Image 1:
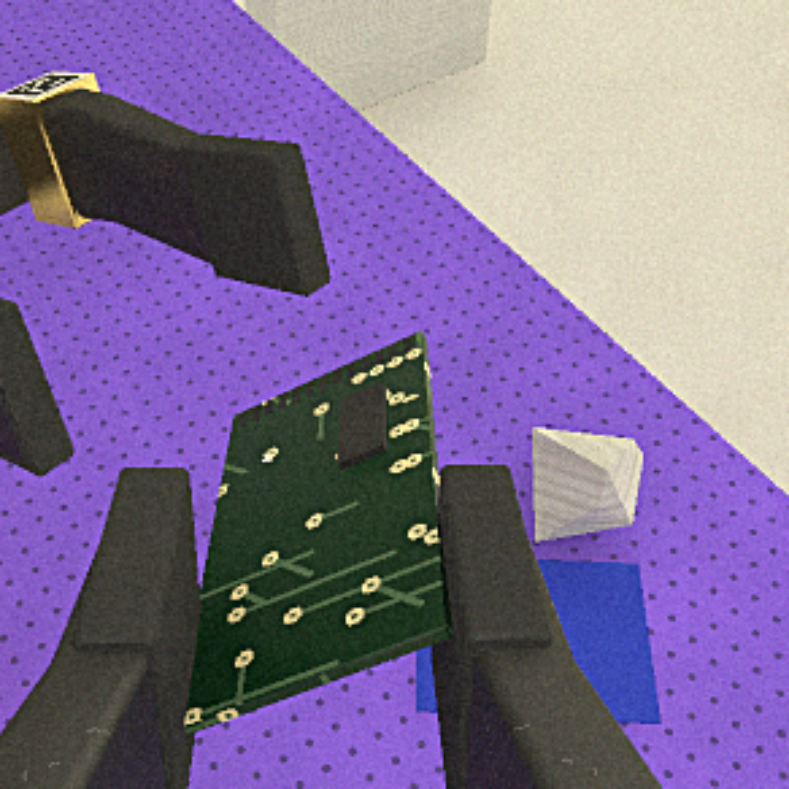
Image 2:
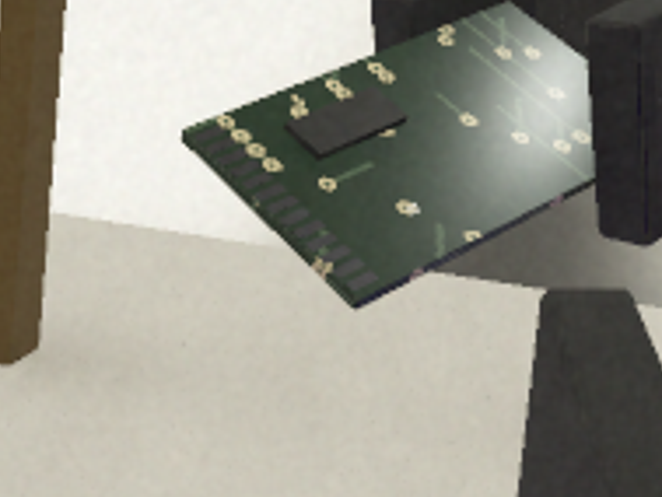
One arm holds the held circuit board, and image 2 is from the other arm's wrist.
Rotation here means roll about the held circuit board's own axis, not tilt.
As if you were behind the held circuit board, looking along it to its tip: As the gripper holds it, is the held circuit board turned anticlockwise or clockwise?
anticlockwise
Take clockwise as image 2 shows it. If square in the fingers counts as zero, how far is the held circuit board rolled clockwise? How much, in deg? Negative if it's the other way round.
28
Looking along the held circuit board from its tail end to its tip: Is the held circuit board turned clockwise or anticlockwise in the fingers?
anticlockwise
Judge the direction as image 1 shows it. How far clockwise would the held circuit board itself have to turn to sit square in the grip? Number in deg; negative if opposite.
28
